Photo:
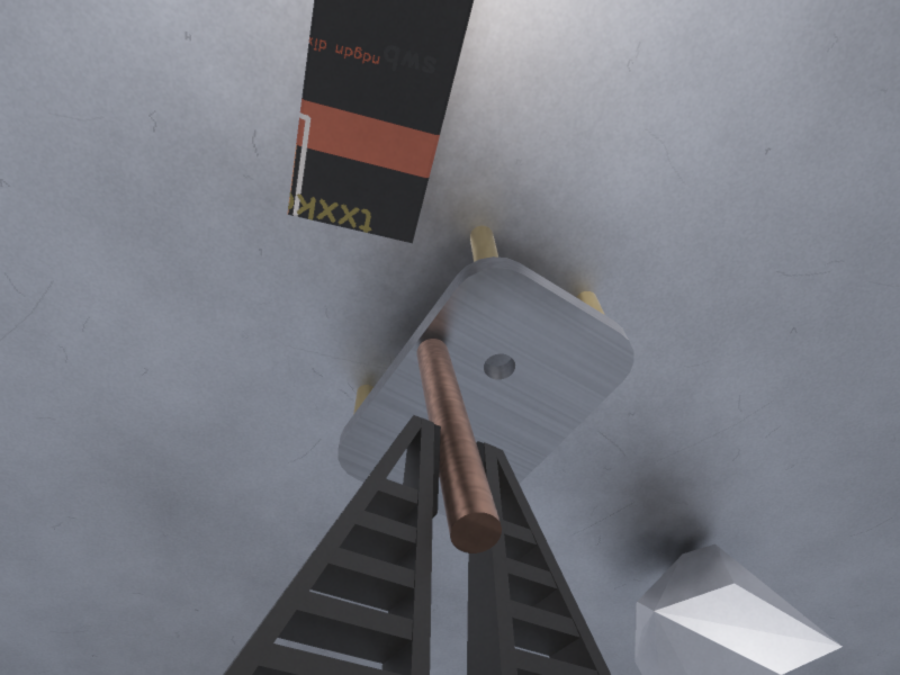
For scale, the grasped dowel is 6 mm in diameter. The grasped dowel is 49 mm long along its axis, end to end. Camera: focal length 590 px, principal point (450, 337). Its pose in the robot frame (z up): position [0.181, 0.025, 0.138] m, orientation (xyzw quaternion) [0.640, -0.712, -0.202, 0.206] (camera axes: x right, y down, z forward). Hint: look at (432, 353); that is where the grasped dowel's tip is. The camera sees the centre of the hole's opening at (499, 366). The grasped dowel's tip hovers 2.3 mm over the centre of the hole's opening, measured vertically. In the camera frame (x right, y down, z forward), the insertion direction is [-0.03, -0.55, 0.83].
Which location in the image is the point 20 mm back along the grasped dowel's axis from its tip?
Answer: (445, 406)

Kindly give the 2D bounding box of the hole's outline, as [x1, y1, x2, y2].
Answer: [483, 353, 515, 379]

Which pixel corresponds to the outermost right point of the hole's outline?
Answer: (515, 365)

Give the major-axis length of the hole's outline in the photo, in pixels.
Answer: 32

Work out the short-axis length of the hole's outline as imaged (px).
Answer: 25

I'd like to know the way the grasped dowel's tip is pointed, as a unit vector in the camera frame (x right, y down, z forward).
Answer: [-0.13, -0.40, 0.91]

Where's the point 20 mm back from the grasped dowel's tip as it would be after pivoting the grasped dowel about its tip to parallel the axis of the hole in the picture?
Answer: (433, 424)

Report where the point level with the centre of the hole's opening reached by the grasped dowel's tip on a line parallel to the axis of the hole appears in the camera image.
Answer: (432, 346)

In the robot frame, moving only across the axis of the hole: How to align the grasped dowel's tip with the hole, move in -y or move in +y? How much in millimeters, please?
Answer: 12.6 mm -y

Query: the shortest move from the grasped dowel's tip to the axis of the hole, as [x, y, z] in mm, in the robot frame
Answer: [-6.5, -12.6, 0.0]

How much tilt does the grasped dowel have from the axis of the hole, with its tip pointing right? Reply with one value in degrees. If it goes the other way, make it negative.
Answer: -6.4

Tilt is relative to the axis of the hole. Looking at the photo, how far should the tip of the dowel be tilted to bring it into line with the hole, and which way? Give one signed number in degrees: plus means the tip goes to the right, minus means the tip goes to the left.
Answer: 6.4°

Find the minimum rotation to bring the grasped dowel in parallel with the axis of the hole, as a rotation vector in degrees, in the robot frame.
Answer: [-6, -9, 0]

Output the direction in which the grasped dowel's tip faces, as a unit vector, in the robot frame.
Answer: [-0.16, 0.11, -0.98]

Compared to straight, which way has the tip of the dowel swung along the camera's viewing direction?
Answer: Away from the camera

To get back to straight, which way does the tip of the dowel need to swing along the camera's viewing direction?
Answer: Toward the camera

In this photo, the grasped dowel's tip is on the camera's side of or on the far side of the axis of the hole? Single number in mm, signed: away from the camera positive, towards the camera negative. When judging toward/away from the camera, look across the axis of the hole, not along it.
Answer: -6.5

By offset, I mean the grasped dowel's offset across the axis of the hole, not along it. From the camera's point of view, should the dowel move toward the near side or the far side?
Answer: Toward the far side.

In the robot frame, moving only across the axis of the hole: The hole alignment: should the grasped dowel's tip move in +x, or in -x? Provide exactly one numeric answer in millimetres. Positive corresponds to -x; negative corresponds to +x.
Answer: 6.5
